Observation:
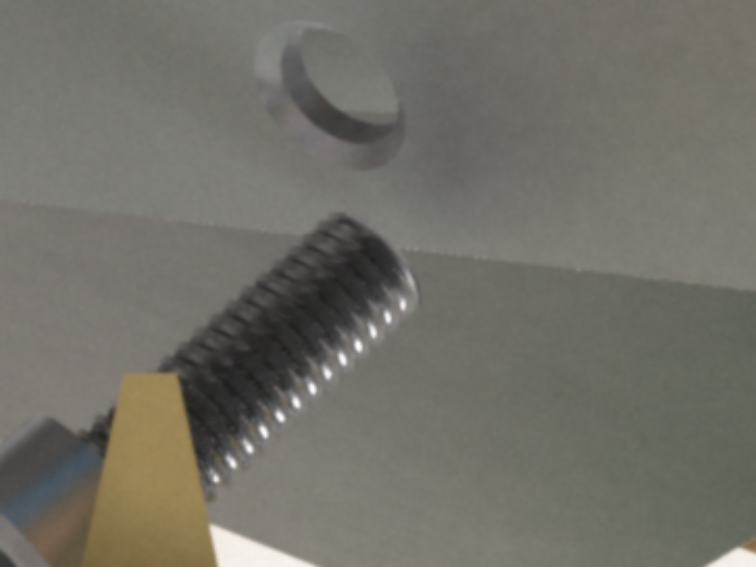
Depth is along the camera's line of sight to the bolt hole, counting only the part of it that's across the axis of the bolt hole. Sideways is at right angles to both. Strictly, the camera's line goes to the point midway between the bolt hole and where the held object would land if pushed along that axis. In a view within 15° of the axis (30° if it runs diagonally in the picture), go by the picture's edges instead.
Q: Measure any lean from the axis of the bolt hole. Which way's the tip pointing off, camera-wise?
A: Toward the camera.
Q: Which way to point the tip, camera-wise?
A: Away from the camera.
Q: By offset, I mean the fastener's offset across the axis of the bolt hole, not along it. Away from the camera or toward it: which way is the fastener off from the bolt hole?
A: away
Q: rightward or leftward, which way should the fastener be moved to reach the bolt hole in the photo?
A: leftward
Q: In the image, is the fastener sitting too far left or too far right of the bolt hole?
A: Right
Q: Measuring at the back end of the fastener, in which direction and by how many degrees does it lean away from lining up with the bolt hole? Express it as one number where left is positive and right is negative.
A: +5.9°
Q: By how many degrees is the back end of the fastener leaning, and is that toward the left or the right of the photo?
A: 5.9°, toward the left.
